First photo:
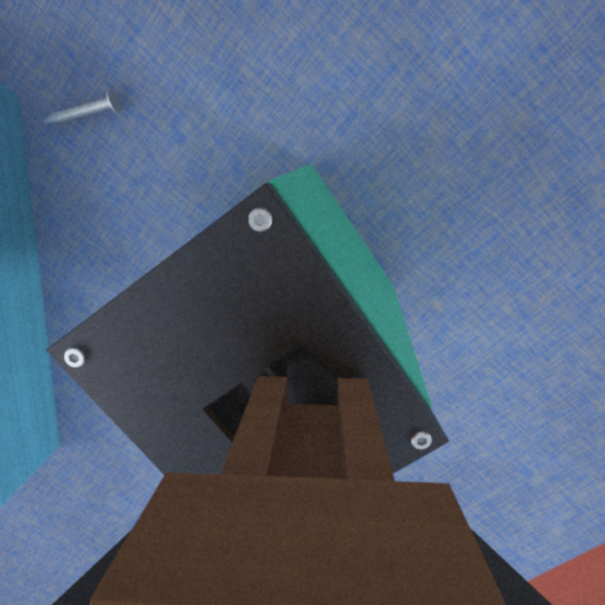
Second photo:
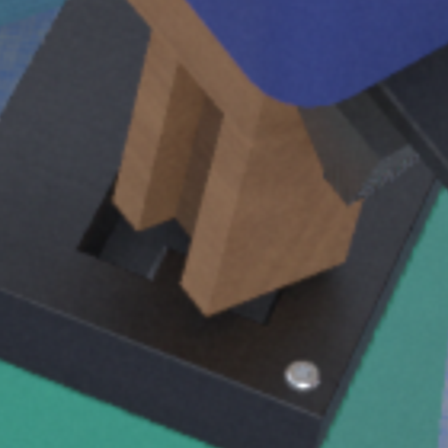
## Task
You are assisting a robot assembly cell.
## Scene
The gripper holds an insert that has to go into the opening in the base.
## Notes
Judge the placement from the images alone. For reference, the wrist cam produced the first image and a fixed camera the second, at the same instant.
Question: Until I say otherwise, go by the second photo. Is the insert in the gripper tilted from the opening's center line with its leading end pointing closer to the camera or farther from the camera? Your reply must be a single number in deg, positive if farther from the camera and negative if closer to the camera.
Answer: -5
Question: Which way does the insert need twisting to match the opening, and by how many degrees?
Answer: Counterclockwise, 35°
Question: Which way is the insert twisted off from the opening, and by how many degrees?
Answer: Clockwise, 35°
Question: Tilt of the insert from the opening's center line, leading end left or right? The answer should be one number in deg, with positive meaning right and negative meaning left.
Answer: -1
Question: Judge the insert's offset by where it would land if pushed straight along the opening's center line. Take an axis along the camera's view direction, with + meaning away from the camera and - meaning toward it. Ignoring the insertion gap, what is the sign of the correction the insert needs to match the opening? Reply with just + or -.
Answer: +
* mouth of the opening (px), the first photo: [290, 422]
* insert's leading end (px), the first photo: [312, 426]
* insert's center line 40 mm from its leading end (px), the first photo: [305, 563]
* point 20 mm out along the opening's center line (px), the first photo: [288, 477]
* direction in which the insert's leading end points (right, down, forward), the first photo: [0.06, -0.21, 0.98]
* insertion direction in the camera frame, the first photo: [0.01, -0.27, 0.96]
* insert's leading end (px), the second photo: [227, 234]
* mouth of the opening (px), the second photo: [207, 216]
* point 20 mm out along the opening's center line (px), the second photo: [227, 133]
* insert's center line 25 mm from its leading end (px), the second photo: [257, 121]
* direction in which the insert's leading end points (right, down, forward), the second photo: [-0.17, 0.65, 0.74]
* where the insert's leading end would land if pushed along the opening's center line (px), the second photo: [226, 240]
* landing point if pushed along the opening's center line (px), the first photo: [311, 422]
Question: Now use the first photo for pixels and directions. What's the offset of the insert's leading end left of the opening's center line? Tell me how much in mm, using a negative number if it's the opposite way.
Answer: -5.4
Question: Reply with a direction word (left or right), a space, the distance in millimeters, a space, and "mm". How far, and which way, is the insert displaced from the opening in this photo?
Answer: right 5.4 mm
